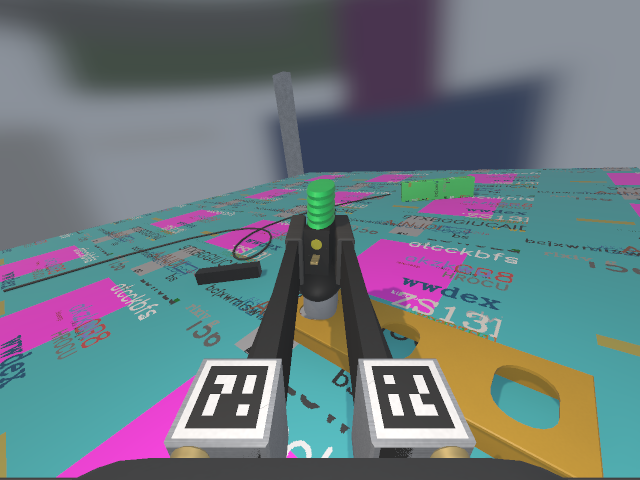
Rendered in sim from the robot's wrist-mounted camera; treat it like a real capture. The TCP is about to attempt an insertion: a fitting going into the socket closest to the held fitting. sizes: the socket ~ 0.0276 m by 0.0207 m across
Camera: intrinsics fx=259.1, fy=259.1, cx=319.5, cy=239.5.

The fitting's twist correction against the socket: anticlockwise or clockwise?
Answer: The twist correction is clockwise.

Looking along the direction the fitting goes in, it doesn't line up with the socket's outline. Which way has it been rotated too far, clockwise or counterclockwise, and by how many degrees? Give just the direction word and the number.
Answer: counterclockwise 32

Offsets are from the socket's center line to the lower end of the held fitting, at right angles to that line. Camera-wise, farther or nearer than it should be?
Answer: Nearer

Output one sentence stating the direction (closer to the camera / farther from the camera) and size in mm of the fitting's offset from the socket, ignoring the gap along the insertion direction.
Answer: The fitting is 2 mm closer to the camera.

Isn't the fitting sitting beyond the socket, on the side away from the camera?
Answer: No

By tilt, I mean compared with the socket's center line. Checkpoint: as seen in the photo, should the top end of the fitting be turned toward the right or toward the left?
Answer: left

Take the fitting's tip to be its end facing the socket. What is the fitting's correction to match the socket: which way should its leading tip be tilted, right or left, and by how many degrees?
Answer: Right, 6 degrees

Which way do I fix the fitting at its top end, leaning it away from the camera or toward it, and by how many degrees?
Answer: Away from the camera, 5°

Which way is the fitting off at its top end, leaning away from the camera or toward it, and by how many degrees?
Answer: Toward the camera, 5°

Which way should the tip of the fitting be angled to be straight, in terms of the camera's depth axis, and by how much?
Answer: Toward the camera, 5°

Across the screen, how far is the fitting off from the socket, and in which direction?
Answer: 1 mm to the right

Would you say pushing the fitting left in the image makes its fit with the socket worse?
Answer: No

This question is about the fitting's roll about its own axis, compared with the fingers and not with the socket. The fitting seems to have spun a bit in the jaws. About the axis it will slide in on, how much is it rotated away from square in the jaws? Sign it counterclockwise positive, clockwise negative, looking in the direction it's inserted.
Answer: -8°

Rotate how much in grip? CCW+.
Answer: +8°

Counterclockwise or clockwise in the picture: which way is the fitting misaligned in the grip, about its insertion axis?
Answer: clockwise
